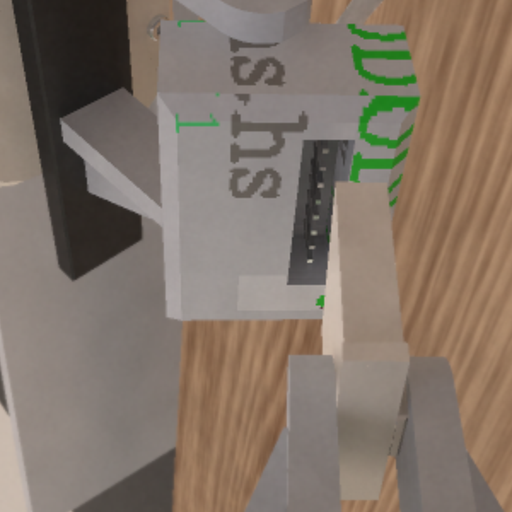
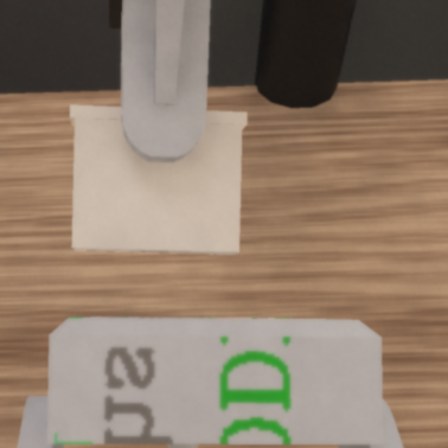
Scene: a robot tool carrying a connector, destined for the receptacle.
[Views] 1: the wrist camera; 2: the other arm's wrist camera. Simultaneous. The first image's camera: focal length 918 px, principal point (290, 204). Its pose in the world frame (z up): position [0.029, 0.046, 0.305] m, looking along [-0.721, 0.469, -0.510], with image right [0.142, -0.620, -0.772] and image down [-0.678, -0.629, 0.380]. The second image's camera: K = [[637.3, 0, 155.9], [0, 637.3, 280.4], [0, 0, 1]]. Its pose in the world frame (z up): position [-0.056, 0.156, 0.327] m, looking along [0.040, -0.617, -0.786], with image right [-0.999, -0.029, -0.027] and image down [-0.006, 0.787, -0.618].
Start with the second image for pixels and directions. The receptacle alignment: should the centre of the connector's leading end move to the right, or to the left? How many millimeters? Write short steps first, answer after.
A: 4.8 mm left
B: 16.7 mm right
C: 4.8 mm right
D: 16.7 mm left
Leading end at (155, 252), receptacle at (184, 317)
Gap along the axis ≈ 10.7 mm
Pushed straight in, it lands at (154, 317)
Its miss has a component of 29.4 px to the left
Scale that way ≈ 6.16 px/mm
Offset = 29.4 / 6.16 = 4.8 mm
So: C
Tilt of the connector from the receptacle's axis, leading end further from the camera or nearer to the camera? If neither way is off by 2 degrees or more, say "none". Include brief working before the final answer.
If it were straight, the connector would be seen about 96° from end-on
It's seen about 92° from end-on
Its tail end leans 96 - 92 = 4° nearer to the camera, so its leading end points further from the camera
So: further
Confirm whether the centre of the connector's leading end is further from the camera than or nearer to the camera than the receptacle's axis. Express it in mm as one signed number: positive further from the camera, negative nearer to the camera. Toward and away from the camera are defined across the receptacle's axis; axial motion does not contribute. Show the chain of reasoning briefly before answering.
The second image: leading end at (155, 252), receptacle at (184, 317)
The first image: leading end at (351, 259), receptacle at (318, 218)
Let g be the gap along the axis, d the offset away from the second image's camera, and s the offset to the right in the second image
s ≈ -4.8 mm
In the second image it looks 10.7 mm out along the axis: 1.0 g = 10.7
In the first image it looks 3.3 mm across the axis (right is positive): 0.98 d - 0.22 s = 3.3
Solving: g = 10.7 mm, d = 2.3 mm
So: 2.3
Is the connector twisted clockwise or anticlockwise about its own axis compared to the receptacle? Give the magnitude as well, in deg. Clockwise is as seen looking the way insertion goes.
anticlockwise, 3 degrees
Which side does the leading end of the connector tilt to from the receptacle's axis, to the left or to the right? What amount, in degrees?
left, 1 degree
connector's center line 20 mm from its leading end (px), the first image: (360, 412)
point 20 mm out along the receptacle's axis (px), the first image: (333, 349)
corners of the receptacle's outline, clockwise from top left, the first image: (303, 139), (355, 140), (330, 284), (286, 284)
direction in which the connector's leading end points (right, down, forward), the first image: [0.00, -0.74, 0.67]
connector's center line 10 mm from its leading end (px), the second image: (156, 192)
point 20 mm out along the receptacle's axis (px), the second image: (184, 194)
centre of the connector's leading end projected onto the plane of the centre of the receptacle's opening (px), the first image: (342, 193)
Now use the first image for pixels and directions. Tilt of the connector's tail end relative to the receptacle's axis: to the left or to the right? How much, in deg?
left, 3 degrees
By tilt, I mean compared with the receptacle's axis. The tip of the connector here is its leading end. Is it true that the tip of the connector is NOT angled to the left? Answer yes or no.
yes
